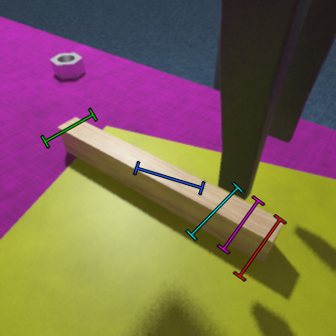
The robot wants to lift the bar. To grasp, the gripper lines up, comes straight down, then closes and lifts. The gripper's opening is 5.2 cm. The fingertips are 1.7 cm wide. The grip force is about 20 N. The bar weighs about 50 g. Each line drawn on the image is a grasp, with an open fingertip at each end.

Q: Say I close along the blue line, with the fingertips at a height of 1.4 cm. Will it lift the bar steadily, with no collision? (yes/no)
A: no
